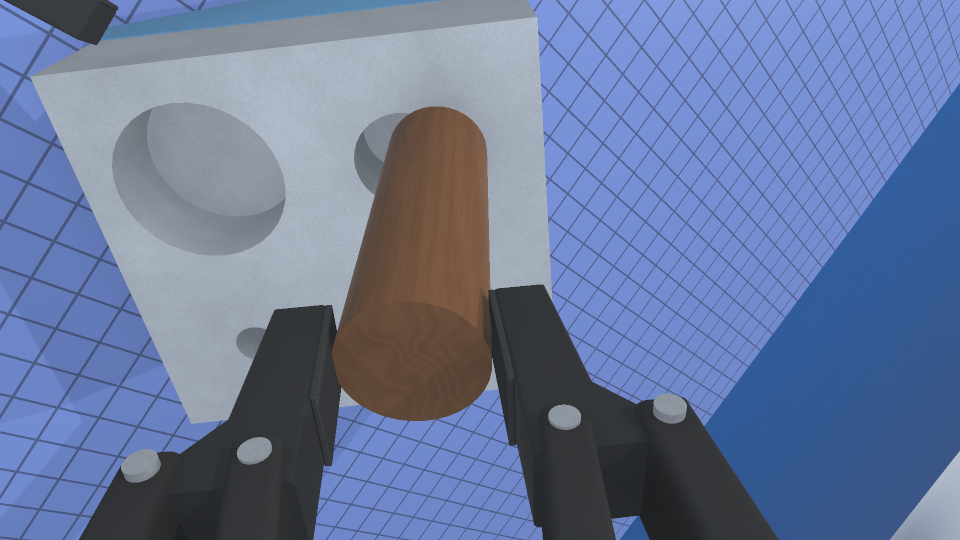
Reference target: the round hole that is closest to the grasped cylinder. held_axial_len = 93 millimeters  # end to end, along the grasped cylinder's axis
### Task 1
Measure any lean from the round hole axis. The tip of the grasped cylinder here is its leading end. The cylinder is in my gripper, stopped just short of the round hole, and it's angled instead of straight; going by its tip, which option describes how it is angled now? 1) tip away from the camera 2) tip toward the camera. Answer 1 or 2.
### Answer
2
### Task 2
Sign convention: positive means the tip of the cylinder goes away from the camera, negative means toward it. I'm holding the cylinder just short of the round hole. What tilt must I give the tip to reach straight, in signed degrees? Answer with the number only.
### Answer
2.6
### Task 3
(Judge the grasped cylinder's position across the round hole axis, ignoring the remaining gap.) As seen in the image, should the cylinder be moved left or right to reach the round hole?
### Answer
Left
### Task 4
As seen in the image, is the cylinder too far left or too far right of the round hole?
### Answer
Too far right
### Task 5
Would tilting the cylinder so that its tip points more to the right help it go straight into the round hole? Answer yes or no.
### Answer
no
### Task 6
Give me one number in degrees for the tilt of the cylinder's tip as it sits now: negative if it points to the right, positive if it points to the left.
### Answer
-2.7°
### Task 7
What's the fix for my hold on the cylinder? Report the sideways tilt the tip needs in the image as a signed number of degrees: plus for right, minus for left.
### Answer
-2.7°
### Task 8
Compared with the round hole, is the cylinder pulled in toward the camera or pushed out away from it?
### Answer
Pulled in
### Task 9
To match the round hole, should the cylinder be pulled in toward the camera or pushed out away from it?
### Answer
Pushed out
